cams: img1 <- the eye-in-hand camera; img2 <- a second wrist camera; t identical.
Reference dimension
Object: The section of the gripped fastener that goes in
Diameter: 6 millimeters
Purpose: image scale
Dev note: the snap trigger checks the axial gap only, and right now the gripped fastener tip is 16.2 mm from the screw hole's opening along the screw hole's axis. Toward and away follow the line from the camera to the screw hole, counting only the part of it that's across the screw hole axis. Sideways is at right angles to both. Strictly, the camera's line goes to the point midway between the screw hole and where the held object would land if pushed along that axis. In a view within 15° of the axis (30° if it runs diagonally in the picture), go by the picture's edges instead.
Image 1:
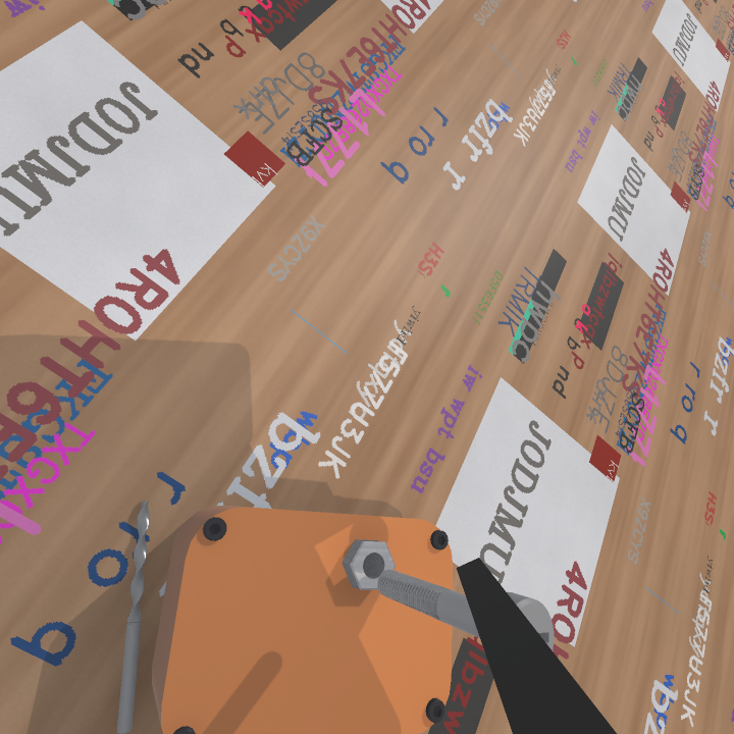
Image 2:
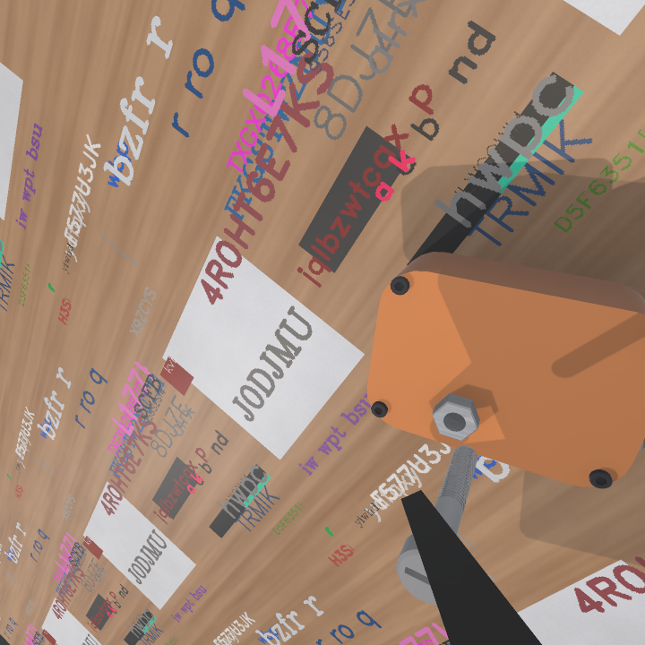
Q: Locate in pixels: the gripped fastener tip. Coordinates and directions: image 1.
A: (387, 582)
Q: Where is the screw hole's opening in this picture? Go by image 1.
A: (373, 565)
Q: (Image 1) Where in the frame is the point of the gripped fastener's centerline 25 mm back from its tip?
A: (460, 611)
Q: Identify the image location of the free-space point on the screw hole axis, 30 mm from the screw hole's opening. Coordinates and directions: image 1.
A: (440, 583)
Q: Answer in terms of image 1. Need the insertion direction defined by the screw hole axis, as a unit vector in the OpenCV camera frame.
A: [-0.45, 0.23, 0.86]
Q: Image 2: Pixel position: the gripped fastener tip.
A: (465, 455)
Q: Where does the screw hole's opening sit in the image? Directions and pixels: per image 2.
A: (454, 422)
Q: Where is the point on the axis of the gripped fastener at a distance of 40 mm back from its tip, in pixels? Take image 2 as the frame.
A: (428, 572)
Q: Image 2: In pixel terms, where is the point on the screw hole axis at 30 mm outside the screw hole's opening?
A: (436, 489)
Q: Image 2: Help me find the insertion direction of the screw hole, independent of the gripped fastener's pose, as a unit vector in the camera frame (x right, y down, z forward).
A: [0.40, -0.33, 0.85]
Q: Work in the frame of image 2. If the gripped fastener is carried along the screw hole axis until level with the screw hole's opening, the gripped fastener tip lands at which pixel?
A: (472, 422)
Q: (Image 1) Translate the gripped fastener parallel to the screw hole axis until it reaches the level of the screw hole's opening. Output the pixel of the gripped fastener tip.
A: (357, 573)
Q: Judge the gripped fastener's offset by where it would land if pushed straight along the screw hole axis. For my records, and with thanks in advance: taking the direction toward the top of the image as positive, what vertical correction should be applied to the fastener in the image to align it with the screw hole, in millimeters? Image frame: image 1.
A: +2.8 mm
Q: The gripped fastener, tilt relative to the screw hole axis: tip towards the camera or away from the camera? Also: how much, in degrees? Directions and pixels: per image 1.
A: Towards, 4 degrees
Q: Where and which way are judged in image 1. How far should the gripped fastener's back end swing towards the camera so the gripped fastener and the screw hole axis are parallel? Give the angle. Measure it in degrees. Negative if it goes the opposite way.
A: 4
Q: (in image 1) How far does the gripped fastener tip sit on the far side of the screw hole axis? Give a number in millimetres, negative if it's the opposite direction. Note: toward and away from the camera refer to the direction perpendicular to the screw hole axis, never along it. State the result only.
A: -4.3
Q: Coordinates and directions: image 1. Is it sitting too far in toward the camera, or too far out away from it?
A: Too far in toward the camera
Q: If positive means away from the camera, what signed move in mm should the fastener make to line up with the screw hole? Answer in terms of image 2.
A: +1.7 mm
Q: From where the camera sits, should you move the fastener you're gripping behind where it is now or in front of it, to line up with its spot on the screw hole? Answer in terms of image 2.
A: Behind
